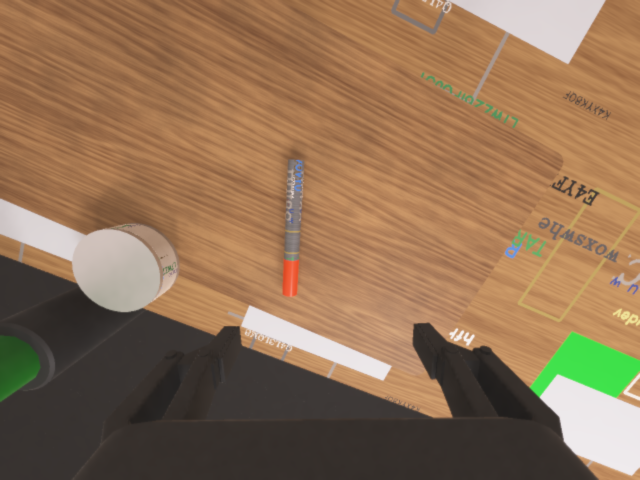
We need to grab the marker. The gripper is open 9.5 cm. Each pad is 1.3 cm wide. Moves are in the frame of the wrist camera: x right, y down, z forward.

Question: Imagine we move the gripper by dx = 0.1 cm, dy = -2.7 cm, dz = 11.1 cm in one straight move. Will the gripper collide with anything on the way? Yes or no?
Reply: No

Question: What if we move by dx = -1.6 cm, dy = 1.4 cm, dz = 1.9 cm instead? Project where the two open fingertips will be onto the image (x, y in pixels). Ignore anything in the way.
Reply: (225, 347) and (376, 345)

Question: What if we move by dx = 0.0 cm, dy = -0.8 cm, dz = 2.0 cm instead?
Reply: (250, 312) and (401, 309)

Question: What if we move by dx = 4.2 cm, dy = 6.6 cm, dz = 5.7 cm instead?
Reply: (317, 393) and (440, 392)

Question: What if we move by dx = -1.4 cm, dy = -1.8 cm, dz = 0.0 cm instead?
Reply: (216, 303) and (387, 300)

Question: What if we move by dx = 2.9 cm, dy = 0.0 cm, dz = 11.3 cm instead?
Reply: (305, 293) and (400, 292)

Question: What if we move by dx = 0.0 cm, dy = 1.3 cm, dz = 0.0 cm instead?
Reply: (240, 359) and (412, 357)

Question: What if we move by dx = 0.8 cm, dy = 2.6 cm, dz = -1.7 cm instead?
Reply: (246, 402) and (441, 400)

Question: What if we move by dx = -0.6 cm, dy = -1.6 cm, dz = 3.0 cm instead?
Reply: (245, 295) and (387, 292)
